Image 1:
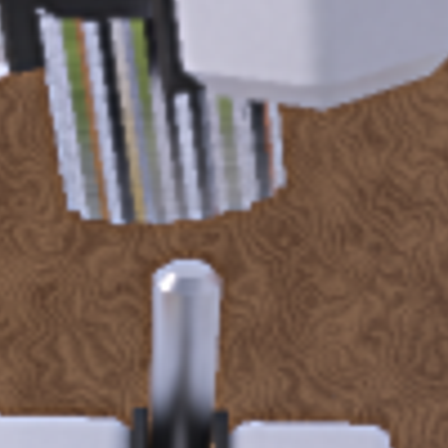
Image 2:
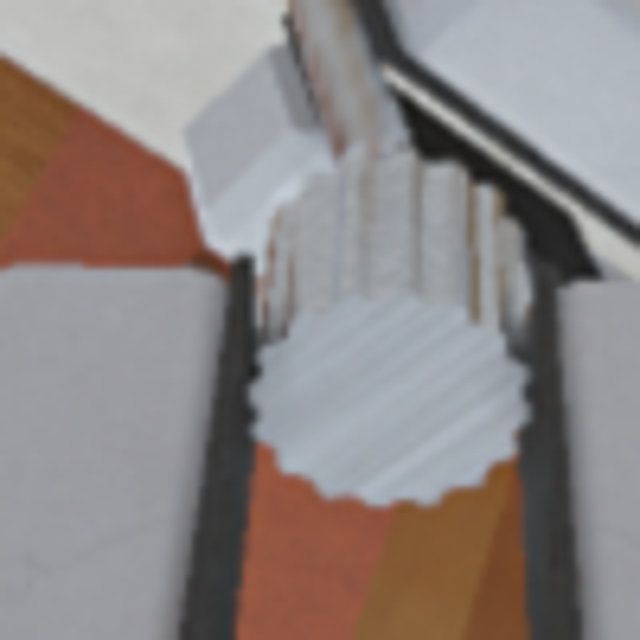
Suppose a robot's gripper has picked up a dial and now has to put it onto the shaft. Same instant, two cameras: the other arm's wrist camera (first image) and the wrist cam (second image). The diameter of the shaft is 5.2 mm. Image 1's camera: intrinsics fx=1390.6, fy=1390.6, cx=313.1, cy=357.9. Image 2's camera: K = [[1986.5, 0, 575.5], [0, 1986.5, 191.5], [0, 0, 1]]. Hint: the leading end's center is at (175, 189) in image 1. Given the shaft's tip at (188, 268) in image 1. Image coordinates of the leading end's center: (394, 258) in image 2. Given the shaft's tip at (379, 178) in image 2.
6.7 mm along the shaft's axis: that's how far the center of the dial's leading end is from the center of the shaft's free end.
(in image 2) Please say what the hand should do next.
Tilt the dial's rear end 11.1° right, pivoting on its leading end. Shift the dial 0.0005 m right and 0.0014 m closer to the camera. Then slide it straight on.
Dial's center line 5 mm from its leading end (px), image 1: (167, 122)
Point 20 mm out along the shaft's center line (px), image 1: (200, 7)
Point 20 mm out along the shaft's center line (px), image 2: (439, 372)
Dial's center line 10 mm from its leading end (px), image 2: (391, 362)
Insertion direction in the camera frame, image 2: [-0.25, -0.55, 0.80]
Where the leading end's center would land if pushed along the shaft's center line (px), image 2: (376, 197)
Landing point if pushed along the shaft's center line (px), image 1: (172, 273)
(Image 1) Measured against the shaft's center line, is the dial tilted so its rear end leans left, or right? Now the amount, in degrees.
Left, 8.8°
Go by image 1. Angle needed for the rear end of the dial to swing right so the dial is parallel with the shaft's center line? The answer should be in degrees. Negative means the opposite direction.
+8.8
